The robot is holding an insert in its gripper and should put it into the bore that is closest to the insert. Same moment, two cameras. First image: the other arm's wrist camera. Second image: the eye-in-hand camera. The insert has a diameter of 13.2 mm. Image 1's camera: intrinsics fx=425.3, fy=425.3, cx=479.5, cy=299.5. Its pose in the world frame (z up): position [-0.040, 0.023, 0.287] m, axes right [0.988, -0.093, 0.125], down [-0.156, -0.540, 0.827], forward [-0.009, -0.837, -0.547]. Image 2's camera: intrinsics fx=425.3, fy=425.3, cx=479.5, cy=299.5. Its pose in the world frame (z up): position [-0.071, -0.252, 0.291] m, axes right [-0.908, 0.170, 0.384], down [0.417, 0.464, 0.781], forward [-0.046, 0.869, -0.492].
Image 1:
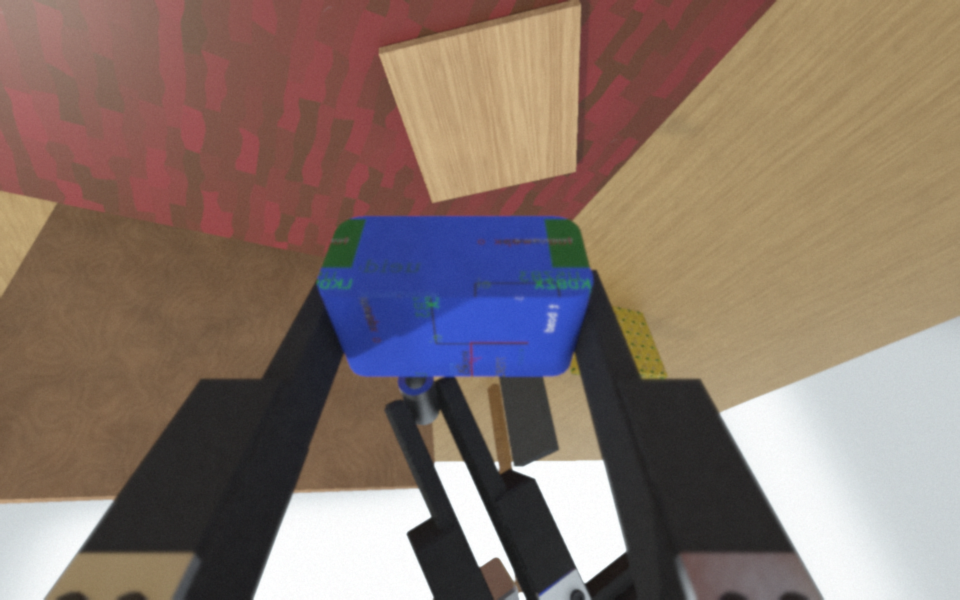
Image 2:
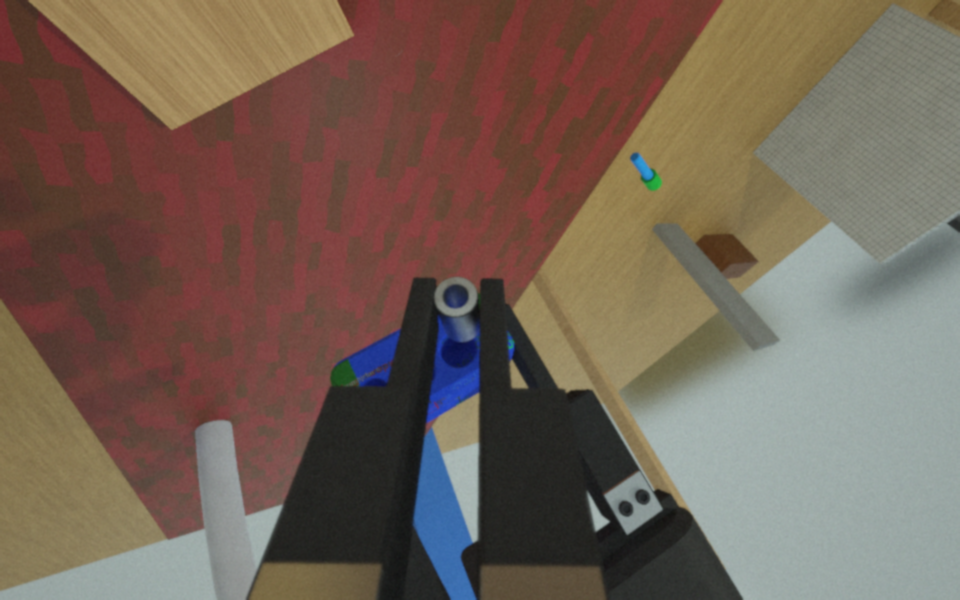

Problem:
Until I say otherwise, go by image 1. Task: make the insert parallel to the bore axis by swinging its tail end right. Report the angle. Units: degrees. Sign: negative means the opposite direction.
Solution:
-2
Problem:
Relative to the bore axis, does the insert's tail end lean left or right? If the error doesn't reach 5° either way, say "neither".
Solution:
neither
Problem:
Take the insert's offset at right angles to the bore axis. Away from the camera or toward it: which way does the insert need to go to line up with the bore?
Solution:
toward
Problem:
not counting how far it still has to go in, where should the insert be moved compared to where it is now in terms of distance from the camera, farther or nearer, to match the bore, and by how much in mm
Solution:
nearer, 2.1 mm
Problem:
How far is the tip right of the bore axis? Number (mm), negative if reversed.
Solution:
-3.1
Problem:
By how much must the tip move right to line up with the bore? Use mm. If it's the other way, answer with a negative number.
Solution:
3.1
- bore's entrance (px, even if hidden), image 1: (418, 346)
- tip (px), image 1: (415, 379)
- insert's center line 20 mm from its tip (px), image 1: (422, 405)
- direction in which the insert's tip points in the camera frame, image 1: [-0.03, -0.66, -0.75]
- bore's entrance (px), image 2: (458, 348)
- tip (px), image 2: (462, 323)
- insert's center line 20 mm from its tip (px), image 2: (457, 301)
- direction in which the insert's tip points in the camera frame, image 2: [0.04, 0.38, 0.92]
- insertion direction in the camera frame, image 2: [0.00, 0.38, 0.93]
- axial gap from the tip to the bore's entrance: 21.9 mm
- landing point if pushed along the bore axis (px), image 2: (464, 341)
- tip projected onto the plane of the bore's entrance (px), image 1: (408, 343)
